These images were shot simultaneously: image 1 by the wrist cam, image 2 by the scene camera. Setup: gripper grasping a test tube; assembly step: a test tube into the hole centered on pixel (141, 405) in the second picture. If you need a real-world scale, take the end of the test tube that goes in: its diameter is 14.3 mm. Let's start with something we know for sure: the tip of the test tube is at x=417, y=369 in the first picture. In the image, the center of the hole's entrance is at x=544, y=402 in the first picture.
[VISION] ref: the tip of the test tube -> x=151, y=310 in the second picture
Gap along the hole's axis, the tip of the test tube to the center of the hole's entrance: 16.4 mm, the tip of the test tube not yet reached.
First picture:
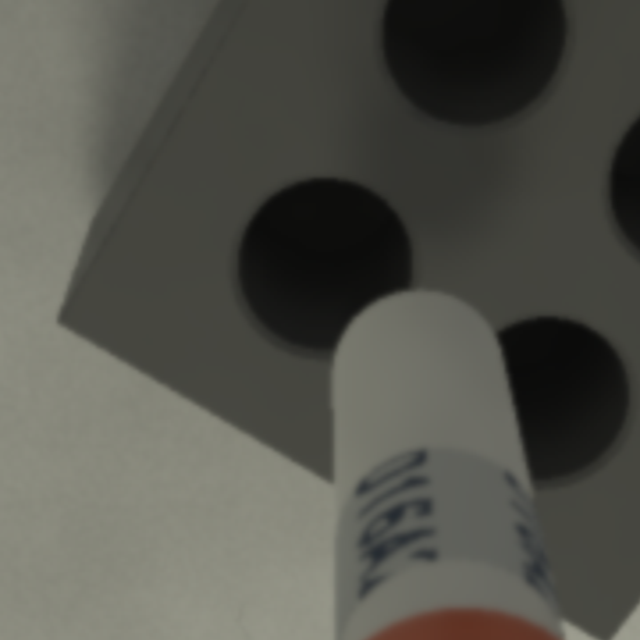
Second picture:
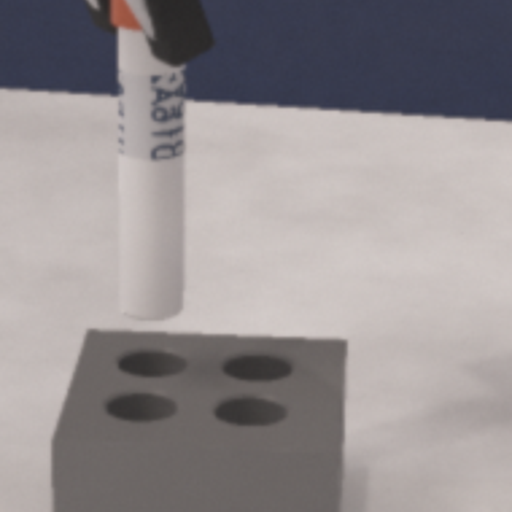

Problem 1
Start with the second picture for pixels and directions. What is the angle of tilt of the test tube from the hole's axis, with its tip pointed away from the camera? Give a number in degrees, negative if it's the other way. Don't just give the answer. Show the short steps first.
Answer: If it were straight, the test tube would be seen about 68° from end-on
It's seen about 68° from end-on
Its tail end leans 68 - 68 = 0°
Answer: 0

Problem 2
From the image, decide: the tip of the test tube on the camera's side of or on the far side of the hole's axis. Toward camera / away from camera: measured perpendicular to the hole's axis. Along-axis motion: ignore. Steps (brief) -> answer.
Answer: The second picture: tip at x=151, y=310, hole at x=141, y=405
The first picture: tip at x=417, y=369, hole at x=544, y=402
Let g be the gap along the axis, d the offset away from the second picture's camera, and s the offset to the right in the second picture
s ≈ 2.3 mm
In the second picture it looks 21.2 mm out along the axis: 0.91 g + 0.41 d = 21.2
In the first picture it looks -5.5 mm out along the axis: 0.35 g - 0.64 d - 0.69 s = -5.5
Solving: g = 16.5 mm, d = 15.1 mm
Answer: far side
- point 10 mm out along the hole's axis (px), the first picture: x=554, y=440
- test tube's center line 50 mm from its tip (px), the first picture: x=446, y=620
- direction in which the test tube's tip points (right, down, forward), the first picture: [0.02, -0.47, 0.88]
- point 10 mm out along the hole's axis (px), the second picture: x=141, y=363
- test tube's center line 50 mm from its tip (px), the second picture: x=151, y=95
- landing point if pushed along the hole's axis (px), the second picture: x=151, y=377
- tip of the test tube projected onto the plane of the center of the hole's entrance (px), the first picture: x=410, y=311

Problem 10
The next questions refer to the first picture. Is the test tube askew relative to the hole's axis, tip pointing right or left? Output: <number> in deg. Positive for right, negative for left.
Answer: 0
